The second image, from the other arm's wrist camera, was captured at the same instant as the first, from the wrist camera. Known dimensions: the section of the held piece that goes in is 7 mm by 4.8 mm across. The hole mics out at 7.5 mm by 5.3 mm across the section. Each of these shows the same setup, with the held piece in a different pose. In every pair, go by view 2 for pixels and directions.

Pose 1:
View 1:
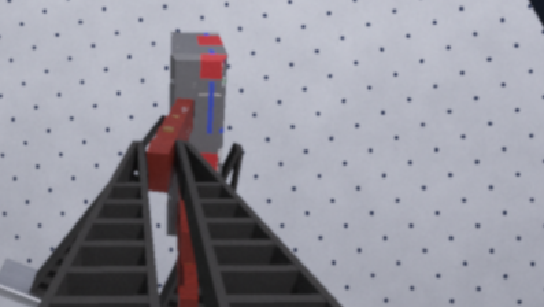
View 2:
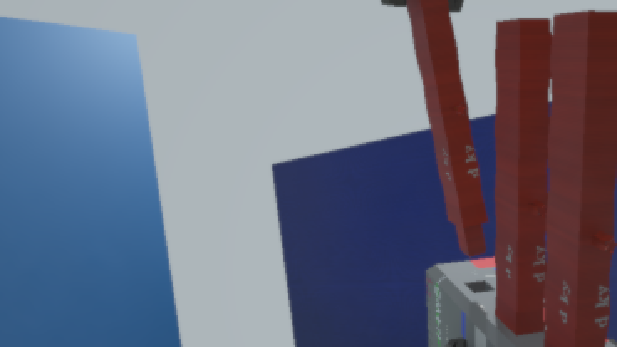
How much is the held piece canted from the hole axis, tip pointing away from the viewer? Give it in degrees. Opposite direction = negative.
-1

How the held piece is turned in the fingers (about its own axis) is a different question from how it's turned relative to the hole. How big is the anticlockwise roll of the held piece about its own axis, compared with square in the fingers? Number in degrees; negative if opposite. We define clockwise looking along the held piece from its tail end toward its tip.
-1

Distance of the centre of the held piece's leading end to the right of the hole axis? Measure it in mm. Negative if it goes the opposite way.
-1.5

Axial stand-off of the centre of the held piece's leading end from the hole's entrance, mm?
8.3 mm

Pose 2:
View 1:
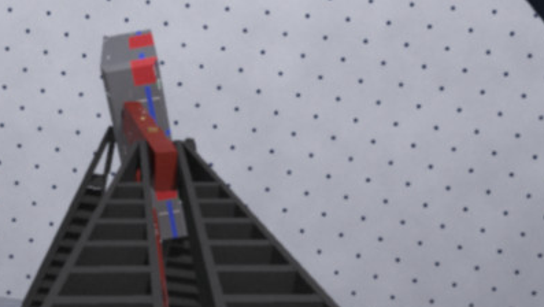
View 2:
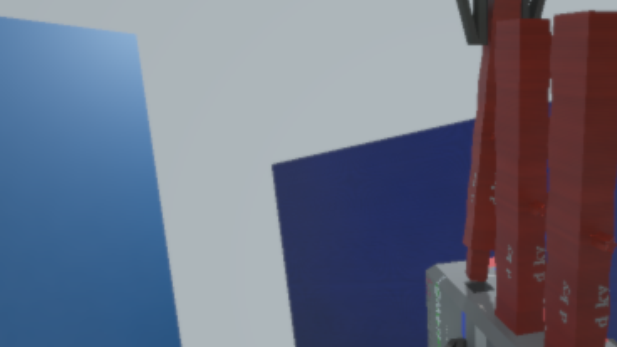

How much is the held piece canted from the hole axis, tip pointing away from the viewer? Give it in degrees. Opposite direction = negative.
-10

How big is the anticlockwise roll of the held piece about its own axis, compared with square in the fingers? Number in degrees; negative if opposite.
1

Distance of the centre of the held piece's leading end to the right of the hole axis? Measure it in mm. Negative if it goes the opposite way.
-1.0

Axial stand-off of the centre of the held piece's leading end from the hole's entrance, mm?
0.9 mm

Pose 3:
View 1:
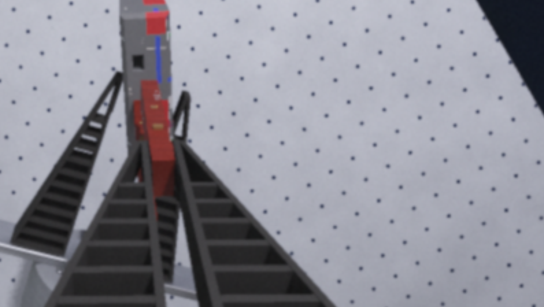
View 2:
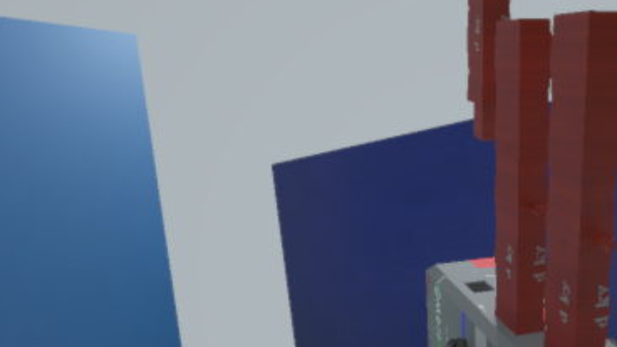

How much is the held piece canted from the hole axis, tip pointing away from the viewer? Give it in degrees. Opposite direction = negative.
0

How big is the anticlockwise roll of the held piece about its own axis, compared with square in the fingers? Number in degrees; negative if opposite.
0

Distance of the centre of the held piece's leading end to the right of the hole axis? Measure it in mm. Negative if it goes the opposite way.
2.1

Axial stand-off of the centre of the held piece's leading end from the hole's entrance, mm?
37.6 mm
